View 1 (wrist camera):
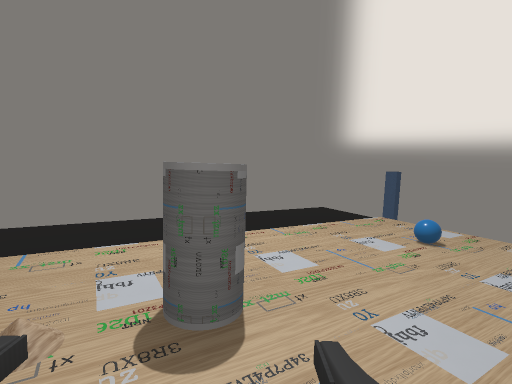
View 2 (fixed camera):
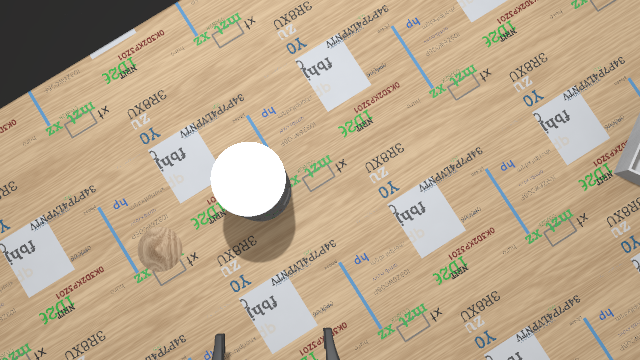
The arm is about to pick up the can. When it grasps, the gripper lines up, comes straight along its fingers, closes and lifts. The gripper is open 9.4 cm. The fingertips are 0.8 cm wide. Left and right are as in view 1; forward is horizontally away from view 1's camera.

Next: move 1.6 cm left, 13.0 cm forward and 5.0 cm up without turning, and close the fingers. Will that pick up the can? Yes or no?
Yes
